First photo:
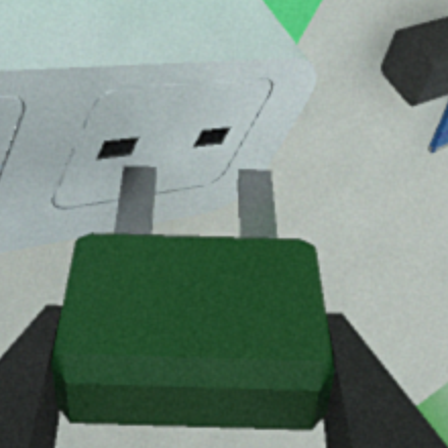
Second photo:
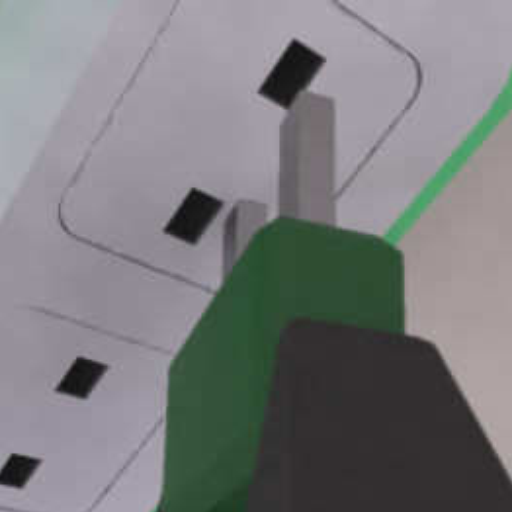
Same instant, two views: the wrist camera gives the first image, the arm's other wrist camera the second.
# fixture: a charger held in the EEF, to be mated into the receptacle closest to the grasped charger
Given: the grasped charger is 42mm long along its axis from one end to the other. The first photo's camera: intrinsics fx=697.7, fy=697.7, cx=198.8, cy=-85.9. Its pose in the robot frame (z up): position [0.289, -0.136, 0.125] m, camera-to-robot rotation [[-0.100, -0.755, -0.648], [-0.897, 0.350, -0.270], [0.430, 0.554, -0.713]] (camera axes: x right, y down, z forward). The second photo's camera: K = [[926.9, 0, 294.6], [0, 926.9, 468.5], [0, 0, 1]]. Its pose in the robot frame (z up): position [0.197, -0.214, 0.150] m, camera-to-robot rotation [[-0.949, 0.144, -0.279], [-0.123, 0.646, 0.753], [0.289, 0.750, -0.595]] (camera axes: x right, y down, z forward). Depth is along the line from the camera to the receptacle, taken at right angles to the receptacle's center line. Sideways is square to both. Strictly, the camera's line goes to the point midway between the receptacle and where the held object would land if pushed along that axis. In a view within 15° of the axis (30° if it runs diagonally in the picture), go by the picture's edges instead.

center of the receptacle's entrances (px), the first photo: (167, 142)
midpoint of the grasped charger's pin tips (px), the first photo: (197, 173)
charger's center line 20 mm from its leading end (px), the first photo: (195, 267)
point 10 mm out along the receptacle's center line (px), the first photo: (188, 184)
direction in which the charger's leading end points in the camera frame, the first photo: [0.02, -0.46, 0.89]
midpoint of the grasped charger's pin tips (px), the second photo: (273, 164)
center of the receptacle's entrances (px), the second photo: (240, 149)
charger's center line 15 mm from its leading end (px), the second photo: (271, 278)
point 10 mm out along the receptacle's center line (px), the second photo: (261, 195)
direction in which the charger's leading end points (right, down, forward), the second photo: [0.01, -0.96, 0.28]
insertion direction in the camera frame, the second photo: [-0.29, -0.75, 0.60]
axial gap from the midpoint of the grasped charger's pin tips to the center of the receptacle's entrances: 0.79 cm
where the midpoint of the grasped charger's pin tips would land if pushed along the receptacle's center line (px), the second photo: (255, 129)
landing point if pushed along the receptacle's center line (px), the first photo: (180, 141)
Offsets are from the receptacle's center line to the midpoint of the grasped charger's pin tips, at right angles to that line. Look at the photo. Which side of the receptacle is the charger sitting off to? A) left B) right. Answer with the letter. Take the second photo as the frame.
B
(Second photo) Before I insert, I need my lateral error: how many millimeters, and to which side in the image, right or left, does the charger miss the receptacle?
2.8 mm, right
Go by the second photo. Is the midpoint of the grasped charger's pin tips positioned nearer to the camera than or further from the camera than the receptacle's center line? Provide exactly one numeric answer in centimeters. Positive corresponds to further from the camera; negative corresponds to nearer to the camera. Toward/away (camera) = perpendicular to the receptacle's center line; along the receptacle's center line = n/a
-0.16
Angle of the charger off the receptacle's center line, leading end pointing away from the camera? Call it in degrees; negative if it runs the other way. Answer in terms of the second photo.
-16
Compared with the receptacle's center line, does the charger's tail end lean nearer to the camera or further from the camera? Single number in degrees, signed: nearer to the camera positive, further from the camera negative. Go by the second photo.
-16
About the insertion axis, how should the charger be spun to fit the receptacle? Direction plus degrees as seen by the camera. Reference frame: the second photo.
CW 21°
